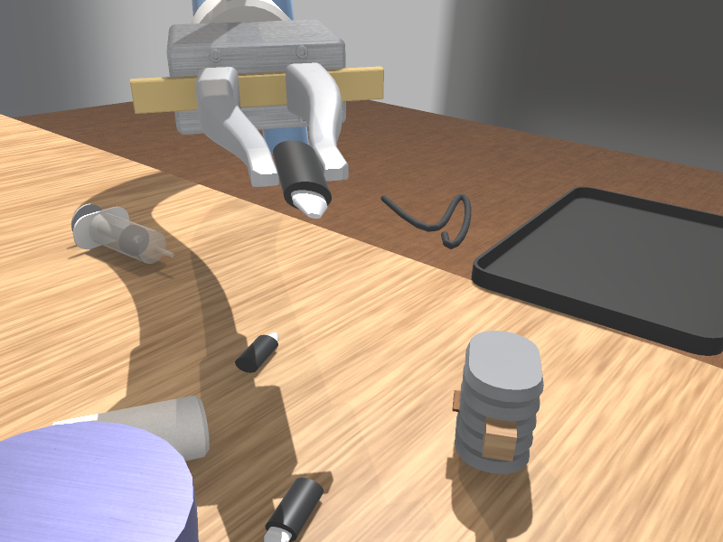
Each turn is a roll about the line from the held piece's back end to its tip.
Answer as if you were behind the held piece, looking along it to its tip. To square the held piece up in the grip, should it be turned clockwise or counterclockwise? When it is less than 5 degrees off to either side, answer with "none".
Clockwise
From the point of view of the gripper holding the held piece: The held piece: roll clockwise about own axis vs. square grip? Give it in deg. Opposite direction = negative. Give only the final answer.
-16
